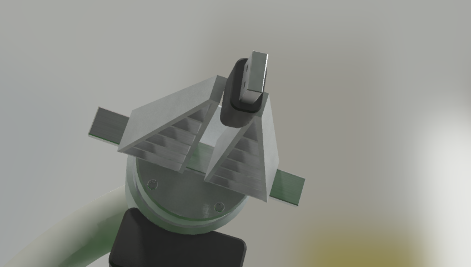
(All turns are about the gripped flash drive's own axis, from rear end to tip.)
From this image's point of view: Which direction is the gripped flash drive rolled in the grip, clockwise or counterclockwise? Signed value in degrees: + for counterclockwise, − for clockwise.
8
